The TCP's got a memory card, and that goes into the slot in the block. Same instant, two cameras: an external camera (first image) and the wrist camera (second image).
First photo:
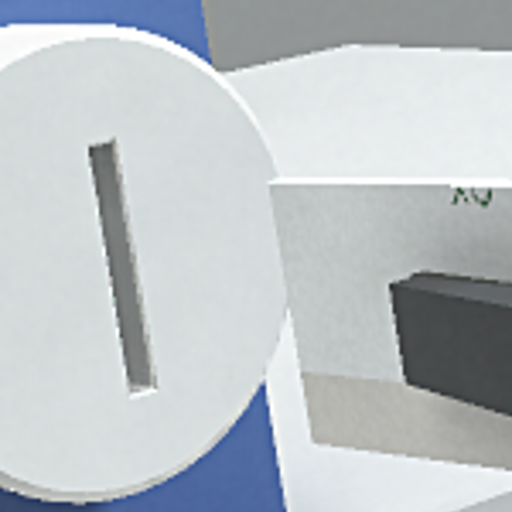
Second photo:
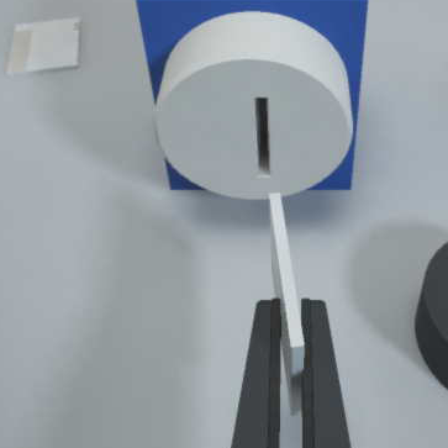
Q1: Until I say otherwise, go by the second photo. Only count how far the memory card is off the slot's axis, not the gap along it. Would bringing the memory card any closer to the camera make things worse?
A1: No

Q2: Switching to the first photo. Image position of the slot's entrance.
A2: (122, 268)

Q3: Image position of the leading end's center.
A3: (297, 310)

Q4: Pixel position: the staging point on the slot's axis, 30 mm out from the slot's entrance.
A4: (293, 294)

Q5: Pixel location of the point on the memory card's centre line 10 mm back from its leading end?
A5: (373, 315)

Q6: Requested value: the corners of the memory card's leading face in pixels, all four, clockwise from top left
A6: (266, 181), (283, 176), (327, 436), (310, 443)

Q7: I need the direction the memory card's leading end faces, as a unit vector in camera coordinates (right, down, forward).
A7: [-0.63, 0.06, 0.77]

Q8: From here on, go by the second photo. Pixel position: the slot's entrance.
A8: (262, 139)

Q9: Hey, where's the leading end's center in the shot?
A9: (275, 232)

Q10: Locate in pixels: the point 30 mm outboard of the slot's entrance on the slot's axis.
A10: (257, 244)

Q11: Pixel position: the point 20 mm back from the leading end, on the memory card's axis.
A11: (287, 319)

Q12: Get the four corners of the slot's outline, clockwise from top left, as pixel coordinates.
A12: (254, 98), (266, 98), (269, 176), (258, 176)

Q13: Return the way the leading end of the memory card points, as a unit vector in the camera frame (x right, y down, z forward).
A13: [-0.13, -0.64, 0.76]

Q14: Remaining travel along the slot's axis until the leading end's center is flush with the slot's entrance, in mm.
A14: 25 mm

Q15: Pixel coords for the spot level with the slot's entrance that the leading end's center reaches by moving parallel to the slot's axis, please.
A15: (277, 147)

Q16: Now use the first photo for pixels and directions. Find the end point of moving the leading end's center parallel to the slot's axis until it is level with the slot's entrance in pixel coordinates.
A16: (157, 287)
